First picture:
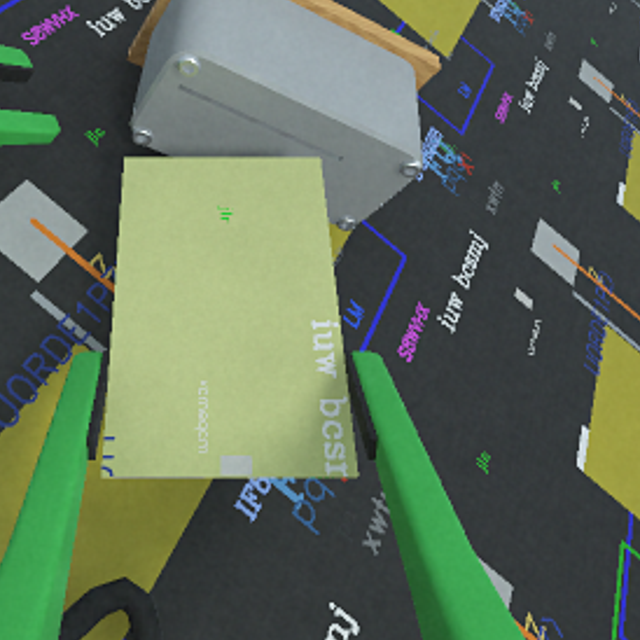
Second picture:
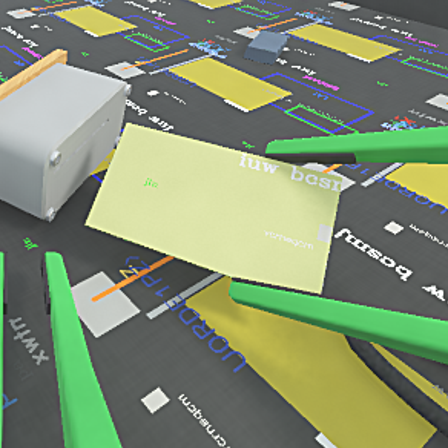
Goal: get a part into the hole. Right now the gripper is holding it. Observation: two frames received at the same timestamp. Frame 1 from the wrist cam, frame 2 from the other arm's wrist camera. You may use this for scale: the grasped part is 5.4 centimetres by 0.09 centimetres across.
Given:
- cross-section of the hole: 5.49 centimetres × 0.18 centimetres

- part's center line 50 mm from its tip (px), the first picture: (226, 322)
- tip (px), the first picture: (222, 158)
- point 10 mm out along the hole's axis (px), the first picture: (260, 149)
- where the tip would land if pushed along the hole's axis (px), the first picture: (228, 113)
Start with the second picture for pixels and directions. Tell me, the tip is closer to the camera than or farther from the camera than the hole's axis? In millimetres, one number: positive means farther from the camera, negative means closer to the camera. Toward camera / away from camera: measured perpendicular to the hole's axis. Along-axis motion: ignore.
-7.4
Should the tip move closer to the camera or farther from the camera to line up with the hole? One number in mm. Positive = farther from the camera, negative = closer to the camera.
7.4
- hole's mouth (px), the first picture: (262, 124)
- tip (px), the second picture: (106, 171)
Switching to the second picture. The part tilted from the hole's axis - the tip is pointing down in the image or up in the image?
down
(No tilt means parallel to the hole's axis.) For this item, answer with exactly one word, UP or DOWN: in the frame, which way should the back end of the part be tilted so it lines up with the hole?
DOWN
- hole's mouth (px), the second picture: (83, 144)
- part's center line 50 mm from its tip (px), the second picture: (227, 207)
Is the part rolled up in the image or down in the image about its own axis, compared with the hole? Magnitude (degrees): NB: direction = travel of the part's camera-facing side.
down, 26.3 degrees
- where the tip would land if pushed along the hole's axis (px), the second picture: (72, 157)
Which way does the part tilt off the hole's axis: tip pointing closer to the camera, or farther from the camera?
closer
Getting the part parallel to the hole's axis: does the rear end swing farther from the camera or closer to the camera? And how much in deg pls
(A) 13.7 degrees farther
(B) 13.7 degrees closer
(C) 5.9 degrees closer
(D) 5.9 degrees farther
C
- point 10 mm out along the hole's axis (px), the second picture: (102, 151)
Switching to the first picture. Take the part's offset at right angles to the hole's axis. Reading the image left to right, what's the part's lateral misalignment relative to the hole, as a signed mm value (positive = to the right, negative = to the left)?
-10.4 mm
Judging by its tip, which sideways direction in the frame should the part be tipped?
Right
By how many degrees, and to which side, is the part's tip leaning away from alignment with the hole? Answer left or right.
6.7 degrees, left
